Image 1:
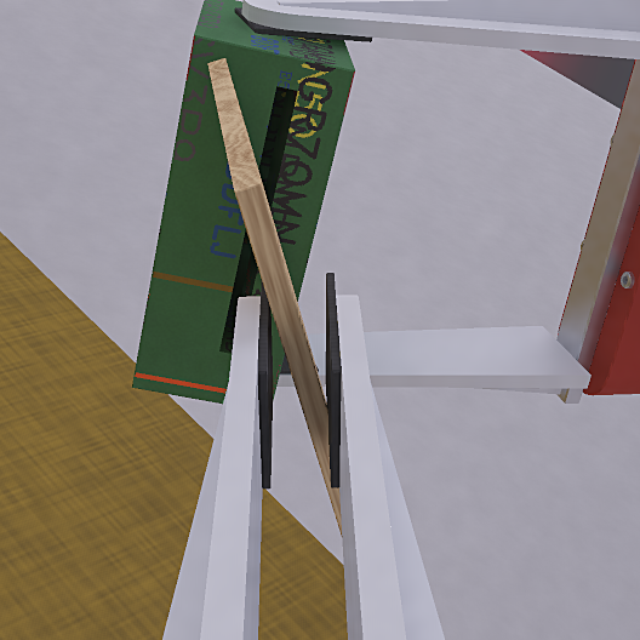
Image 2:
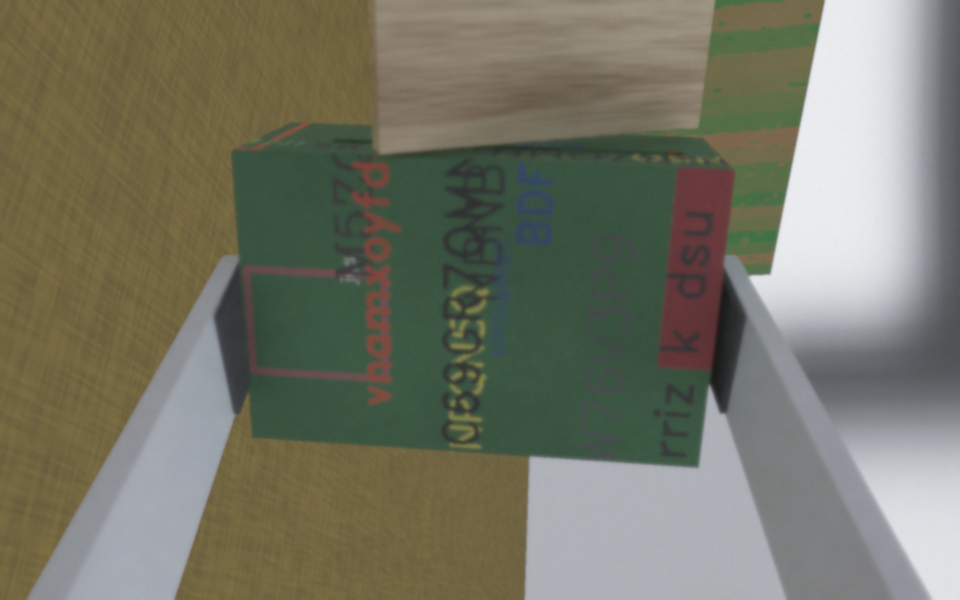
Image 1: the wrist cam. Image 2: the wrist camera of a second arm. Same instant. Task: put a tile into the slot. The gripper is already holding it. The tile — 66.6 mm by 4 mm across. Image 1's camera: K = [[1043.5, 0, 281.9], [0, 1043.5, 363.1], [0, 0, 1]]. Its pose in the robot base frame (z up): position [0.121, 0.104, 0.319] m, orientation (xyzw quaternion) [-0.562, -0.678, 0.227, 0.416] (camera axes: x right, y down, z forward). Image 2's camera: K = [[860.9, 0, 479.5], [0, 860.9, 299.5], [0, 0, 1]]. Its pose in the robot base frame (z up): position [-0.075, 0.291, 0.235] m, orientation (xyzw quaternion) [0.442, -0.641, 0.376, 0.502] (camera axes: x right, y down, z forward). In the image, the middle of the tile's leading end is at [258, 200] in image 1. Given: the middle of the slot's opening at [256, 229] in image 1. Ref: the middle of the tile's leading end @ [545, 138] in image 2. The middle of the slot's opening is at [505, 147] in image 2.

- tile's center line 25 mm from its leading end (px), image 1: [269, 240]
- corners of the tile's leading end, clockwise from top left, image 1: [207, 63], [225, 57], [303, 321], [287, 326]
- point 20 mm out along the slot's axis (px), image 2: [508, 37]
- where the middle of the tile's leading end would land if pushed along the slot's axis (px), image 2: [545, 148]
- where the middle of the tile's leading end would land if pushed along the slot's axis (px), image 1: [258, 198]
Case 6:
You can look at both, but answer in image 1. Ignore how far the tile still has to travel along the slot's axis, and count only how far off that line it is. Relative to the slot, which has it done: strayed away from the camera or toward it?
toward
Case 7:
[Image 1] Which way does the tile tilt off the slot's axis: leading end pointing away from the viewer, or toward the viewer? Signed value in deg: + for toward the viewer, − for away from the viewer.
0.5
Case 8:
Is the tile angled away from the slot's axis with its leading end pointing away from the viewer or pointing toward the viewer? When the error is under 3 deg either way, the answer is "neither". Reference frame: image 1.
neither
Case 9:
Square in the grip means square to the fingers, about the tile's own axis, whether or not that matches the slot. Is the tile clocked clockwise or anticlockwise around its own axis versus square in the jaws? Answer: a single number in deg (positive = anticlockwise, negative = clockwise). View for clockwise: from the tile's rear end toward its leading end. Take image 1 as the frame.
14.1
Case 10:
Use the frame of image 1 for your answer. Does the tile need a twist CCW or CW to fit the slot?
It needs a 27.8° twist CW.
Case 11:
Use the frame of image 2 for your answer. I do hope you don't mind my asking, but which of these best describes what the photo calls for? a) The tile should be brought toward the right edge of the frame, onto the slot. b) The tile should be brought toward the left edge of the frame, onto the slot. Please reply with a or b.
b
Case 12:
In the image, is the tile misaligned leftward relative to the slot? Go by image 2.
No
